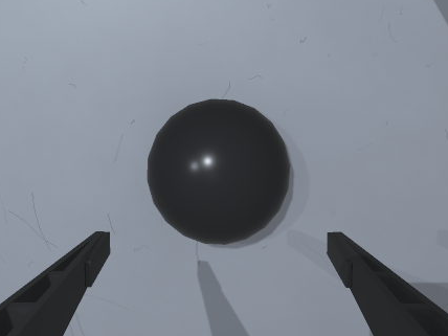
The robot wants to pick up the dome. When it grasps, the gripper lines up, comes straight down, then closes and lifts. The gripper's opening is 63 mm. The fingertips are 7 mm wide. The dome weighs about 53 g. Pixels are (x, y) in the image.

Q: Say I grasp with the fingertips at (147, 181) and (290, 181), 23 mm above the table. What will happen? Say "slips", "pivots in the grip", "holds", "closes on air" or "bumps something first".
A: slips
